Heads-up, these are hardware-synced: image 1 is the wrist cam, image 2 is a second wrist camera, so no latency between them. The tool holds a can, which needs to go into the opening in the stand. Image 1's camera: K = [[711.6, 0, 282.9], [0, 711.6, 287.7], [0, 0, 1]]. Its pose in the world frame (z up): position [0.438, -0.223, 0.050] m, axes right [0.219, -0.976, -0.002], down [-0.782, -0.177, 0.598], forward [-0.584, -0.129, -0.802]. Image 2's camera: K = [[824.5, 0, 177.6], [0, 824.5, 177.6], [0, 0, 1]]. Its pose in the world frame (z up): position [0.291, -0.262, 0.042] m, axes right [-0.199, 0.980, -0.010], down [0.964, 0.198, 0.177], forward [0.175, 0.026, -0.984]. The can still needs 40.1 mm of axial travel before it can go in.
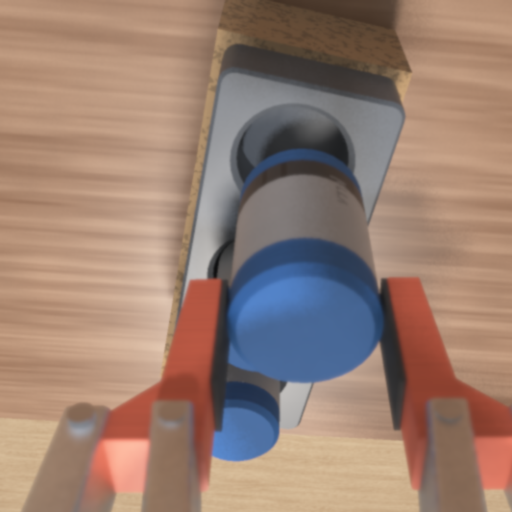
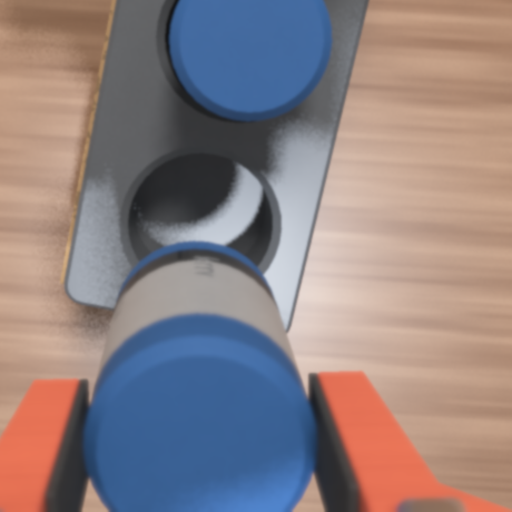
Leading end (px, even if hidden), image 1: (300, 201)
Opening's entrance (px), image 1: (292, 163)
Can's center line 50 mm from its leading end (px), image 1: (304, 318)
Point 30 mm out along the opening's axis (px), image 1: (293, 211)
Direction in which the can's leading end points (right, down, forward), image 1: [0.00, -0.60, 0.80]
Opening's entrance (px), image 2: (200, 226)
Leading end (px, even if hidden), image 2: (195, 316)
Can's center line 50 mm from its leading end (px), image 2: (199, 437)
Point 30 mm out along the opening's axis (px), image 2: (202, 260)
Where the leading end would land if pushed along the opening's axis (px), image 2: (193, 261)
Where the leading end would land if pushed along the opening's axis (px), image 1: (298, 137)

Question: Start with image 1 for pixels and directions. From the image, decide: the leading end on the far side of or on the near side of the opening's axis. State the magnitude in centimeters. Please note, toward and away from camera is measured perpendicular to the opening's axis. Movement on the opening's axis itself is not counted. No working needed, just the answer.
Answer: Near side, 0.88 cm

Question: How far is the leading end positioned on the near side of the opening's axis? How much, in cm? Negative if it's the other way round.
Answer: 0.88

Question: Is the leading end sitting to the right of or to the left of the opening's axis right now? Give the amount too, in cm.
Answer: Right, 0.21 cm
